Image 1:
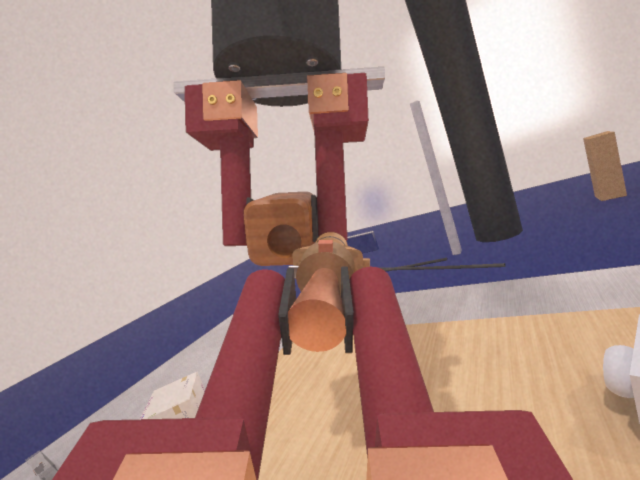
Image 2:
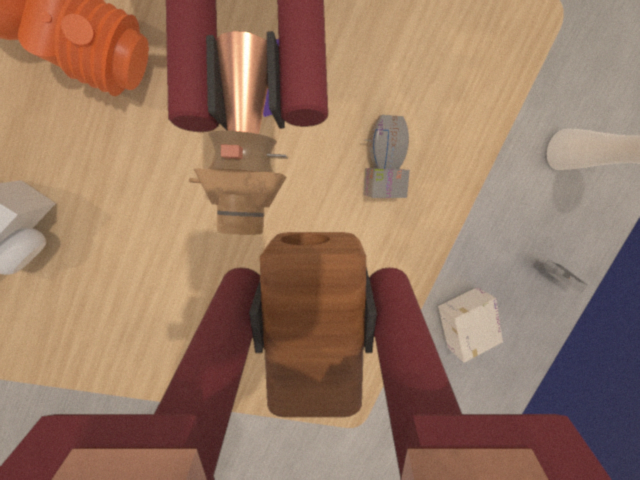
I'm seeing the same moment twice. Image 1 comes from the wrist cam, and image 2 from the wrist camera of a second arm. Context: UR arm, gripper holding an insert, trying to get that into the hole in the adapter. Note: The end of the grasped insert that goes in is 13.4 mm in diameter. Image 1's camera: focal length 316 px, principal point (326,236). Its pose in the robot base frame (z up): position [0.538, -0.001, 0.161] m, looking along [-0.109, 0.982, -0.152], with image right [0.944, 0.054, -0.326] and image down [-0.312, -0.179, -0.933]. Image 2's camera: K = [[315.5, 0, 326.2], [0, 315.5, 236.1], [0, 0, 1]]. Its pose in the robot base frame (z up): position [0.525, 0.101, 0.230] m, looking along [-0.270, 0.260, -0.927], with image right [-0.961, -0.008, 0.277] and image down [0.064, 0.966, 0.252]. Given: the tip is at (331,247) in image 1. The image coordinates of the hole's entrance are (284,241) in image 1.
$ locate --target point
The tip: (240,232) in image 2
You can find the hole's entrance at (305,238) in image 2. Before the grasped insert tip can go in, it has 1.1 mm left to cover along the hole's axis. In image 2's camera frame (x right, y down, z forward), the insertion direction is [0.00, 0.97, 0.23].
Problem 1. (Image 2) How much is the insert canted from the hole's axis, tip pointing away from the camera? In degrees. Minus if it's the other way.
-8
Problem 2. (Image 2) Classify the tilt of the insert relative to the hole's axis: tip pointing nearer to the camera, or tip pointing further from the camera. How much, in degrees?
nearer, 8 degrees
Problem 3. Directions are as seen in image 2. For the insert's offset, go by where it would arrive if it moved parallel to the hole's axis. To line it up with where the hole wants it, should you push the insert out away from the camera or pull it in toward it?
Pull in
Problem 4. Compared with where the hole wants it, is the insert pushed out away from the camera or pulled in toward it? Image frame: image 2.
Pushed out
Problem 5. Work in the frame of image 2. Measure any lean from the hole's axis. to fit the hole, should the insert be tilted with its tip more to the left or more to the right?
right
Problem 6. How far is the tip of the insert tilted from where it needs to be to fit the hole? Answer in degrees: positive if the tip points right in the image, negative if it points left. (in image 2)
-5°
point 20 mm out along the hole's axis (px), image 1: (274,254)
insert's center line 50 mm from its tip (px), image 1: (316,321)
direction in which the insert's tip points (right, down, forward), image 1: [0.09, -0.35, 0.93]
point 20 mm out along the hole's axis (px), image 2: (304,167)
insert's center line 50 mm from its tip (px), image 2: (246,55)
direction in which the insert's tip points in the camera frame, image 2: [-0.06, 0.99, 0.08]
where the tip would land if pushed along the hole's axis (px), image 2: (240,236)
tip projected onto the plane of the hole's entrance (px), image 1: (331,246)
